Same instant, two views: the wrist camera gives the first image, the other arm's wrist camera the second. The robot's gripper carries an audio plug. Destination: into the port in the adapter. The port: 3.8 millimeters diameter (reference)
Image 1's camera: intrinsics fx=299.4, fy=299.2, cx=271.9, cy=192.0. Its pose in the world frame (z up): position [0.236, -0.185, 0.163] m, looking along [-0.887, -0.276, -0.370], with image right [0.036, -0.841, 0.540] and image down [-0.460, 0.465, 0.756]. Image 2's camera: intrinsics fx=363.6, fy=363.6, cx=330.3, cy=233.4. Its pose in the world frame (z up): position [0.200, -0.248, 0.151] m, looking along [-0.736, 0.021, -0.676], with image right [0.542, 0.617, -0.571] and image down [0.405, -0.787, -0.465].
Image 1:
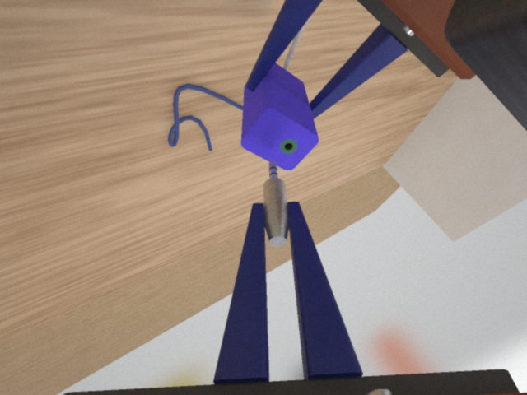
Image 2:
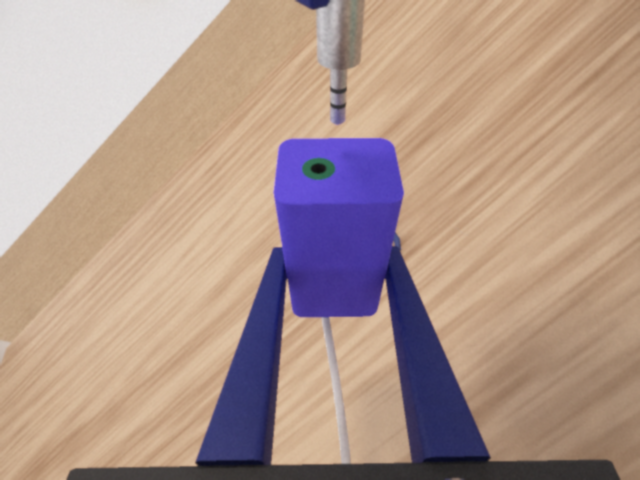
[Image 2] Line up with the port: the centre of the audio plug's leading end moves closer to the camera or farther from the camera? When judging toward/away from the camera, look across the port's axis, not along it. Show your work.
Image 2: tip at (337, 121), port at (318, 168)
Image 1: tip at (272, 163), port at (288, 146)
Let g be the gap along the axis, d the offset away from image 2's camera, and s the offset to the right in image 2
s ≈ 4.3 mm
In image 2 it looks 10.3 mm out along the axis: 0.76 g + 0.65 d - 0.02 s = 10.3
In image 1 it looks -7.6 mm across the axis (right is positive): -0.7 d - 0.71 s = -7.6
Solving: g = 8.1 mm, d = 6.5 mm
Answer: closer

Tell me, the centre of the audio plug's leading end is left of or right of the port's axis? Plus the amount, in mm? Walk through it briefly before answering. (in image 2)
Tip at (337, 121), port at (318, 168)
Gap along the axis ≈ 8.2 mm
Pushed straight in, it lands at (336, 151)
Its miss has a component of 18.3 px right
Scale that way ≈ 4.22 px/mm
Offset = 18.3 / 4.22 = 4.3 mm
Answer: 4.3 mm right
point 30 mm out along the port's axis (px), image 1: (295, 194)
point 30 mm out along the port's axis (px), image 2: (315, 30)
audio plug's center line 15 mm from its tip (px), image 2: (339, 54)
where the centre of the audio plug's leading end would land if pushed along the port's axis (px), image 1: (271, 151)

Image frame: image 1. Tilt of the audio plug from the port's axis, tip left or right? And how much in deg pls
0°

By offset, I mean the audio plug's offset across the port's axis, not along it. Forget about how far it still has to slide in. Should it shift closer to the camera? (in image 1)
Yes

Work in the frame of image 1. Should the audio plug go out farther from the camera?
No
